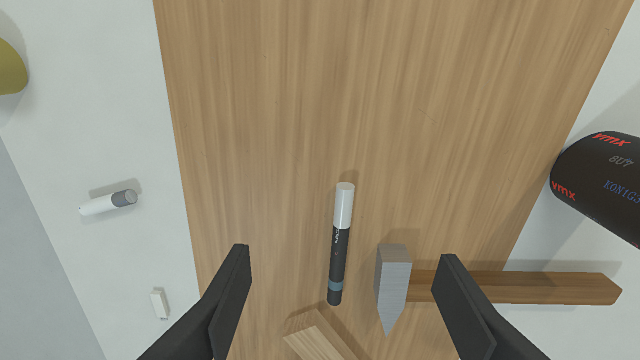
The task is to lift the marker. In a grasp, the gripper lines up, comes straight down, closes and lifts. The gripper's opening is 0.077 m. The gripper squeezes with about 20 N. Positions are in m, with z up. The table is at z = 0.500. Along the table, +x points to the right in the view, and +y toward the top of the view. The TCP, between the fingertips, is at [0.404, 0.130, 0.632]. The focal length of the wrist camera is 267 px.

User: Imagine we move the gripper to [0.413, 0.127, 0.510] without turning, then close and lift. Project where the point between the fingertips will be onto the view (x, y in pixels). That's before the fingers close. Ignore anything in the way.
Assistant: [346, 165]

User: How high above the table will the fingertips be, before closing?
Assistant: 0.010 m

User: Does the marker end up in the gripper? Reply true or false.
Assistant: false
